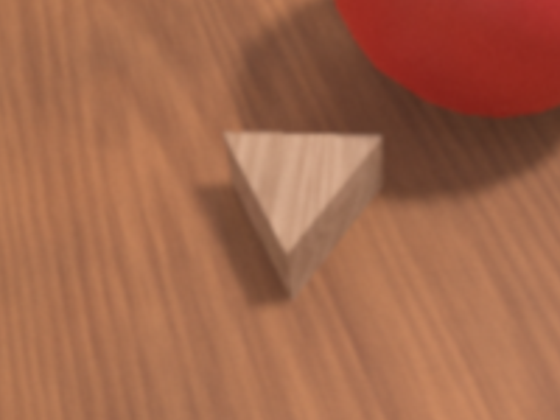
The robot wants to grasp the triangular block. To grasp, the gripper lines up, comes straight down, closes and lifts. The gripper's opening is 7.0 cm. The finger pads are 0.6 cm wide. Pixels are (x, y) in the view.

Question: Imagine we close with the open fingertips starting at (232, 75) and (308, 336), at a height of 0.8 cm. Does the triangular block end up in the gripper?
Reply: Yes.
